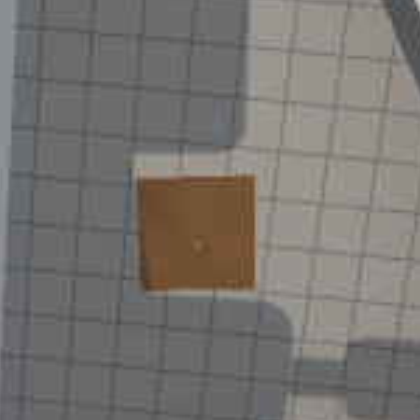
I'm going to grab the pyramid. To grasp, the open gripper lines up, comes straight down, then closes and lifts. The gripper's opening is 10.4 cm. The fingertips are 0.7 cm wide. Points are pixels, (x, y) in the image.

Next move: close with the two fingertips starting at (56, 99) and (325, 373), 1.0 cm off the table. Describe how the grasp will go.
It slips out of the fingers as they lift.
